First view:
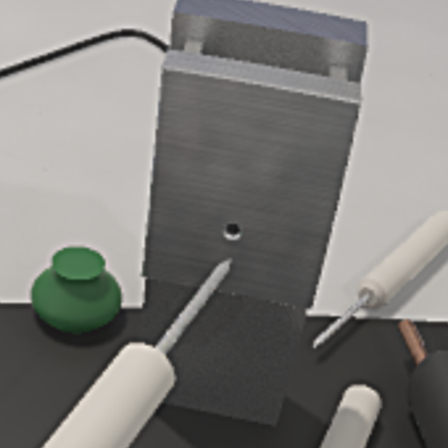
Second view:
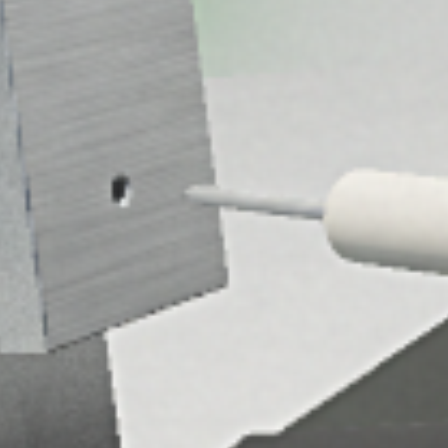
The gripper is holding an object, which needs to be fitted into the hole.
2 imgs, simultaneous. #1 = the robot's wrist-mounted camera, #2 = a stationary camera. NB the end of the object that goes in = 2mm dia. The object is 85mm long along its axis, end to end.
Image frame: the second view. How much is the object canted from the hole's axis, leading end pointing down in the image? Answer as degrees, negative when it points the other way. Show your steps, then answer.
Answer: Leading end at (181, 193)
30 mm back along its center line: (348, 214)
If it were straight, that would be at (404, 188)
The difference has a component of 24.7 px down in the image
At about 9.46 px/mm, that's 24.7 / 9.46 = 2.6 mm
Its tail end leans asin(2.6 / 30) = 5° that way, so its leading end points up in the image
Answer: -5
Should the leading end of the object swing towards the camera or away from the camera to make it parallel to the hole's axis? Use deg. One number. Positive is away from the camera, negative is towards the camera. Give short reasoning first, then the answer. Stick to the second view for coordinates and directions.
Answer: If it were straight, the object would be seen about 52° from end-on
It's seen about 36° from end-on
Its tail end leans 52 - 36 = 16° towards the camera, so its leading end points away from the camera
Answer: -16
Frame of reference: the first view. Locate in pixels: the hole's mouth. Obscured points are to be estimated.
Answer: (232, 231)
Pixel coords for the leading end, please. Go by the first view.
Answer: (230, 259)
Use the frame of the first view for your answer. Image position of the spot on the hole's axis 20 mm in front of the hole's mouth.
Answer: (219, 297)
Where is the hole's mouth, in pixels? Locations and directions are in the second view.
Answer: (121, 190)
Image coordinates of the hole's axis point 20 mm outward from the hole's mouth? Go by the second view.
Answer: (264, 187)
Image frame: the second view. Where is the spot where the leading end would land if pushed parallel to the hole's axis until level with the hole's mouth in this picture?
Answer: (124, 194)
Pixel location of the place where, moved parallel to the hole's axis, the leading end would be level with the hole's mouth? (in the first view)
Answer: (234, 234)
